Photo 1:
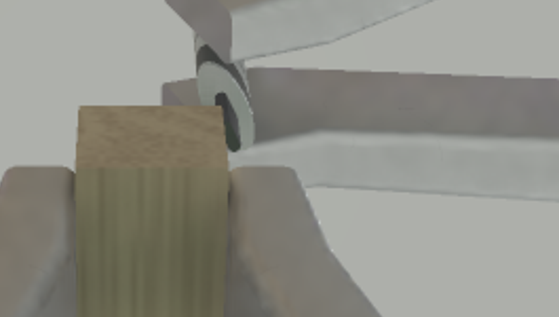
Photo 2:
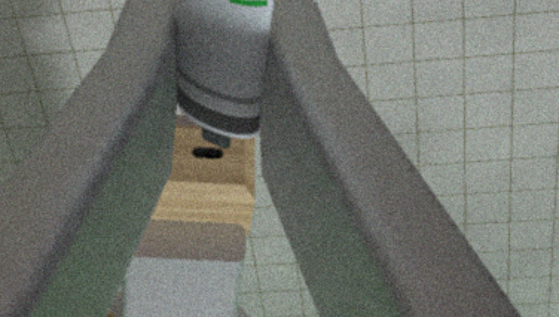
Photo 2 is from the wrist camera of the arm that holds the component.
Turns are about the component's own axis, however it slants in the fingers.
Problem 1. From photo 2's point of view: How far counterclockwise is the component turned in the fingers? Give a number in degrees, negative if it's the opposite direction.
-25
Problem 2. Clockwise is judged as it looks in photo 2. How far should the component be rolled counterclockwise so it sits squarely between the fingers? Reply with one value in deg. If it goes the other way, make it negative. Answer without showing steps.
25
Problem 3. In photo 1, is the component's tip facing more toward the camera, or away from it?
Toward
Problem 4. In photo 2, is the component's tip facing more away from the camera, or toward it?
Away
